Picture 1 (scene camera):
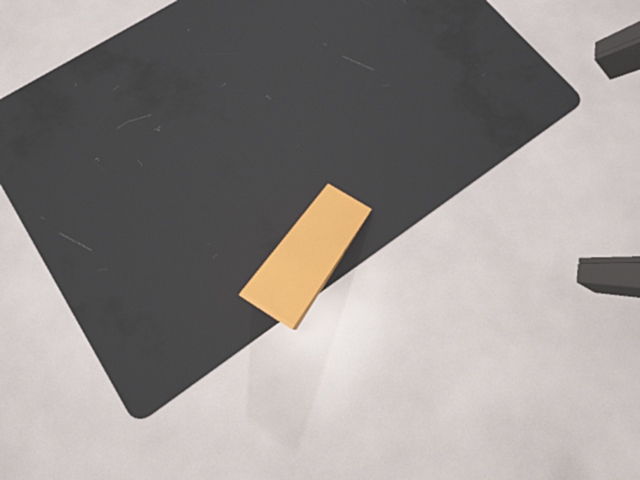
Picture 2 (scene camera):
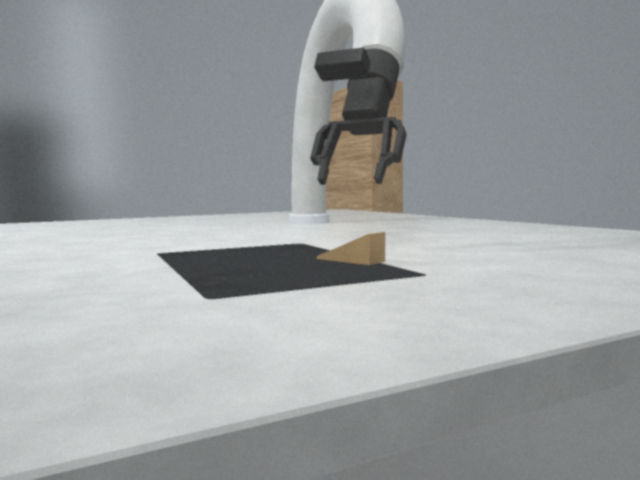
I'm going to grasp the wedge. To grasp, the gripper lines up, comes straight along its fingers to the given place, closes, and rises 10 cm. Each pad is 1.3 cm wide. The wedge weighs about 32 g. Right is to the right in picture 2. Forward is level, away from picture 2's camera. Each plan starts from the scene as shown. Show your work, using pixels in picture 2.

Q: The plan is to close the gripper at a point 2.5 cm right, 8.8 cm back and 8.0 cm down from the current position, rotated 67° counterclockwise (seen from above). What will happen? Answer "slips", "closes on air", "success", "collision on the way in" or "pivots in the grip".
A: Open fingertips: (355, 257) and (396, 250)
Their height above the table: 0.6 cm
Way in: a finger hits the wedge at (344, 245).
Answer: collision on the way in

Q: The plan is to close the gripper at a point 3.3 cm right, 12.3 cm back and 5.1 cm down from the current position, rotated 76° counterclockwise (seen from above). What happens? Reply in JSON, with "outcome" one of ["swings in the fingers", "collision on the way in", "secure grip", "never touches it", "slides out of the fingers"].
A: Open fingertips: (370, 233) and (405, 228)
Their height above the table: 3.4 cm
Way in: clear.
Between the pads: nothing. They close 0.4 cm to the side of it.
Answer: {"outcome": "never touches it"}

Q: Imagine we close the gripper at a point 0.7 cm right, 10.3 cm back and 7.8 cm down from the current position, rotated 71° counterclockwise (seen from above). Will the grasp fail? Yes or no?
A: Open fingertips: (340, 257) and (380, 250)
Their height above the table: 0.8 cm
Way in: clear.
The fingers overlap it by 1.7 cm from their tips.
Width at the pads: 2.6 cm
Once gripped, the pads press on it head-on.
Weight: about 32 g
Center of mass: (357, 250)
The pads can hold that.
Answer: No

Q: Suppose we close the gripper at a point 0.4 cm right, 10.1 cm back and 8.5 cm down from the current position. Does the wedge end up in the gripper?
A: Open fingertips: (329, 259) and (389, 262)
Their height above the table: 0.1 cm
Way in: a finger hits the wedge at (332, 251).
Answer: No

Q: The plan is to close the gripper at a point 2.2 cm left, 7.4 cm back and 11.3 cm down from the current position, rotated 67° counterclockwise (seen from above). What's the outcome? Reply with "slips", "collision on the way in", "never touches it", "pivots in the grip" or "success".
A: Open fingertips: (311, 286) and (355, 277)
Their height above the table: -2.7 cm
Way in: a finger hits the table at (340, 252).
Answer: collision on the way in

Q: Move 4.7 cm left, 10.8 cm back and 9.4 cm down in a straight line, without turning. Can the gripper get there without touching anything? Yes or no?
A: Path of the gripper's tip: (348, 181) to (311, 271)
Height above the table: 8.6 cm to -0.9 cm
After 10.2 cm, a finger hits the wedge at (361, 241).
Answer: No
